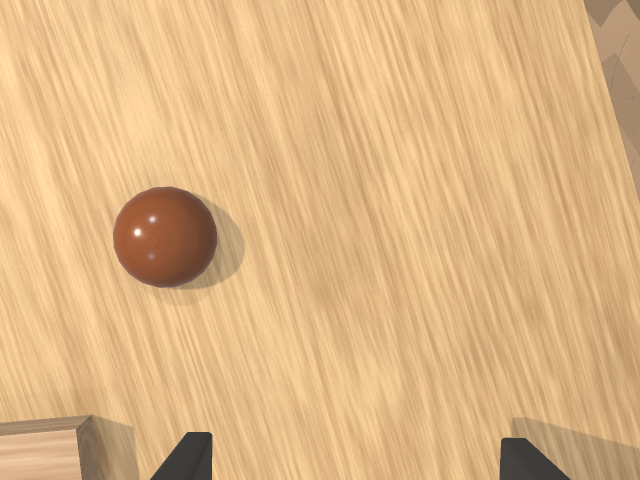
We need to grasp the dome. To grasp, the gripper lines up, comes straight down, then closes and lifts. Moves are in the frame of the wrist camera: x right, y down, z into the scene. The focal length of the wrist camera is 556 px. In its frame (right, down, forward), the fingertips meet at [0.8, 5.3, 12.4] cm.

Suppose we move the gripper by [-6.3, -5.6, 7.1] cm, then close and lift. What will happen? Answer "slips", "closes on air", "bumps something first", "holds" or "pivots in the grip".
holds

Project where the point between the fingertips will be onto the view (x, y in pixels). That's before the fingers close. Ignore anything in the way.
[161, 232]

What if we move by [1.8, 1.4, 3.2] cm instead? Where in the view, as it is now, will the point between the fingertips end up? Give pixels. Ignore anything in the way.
[411, 477]
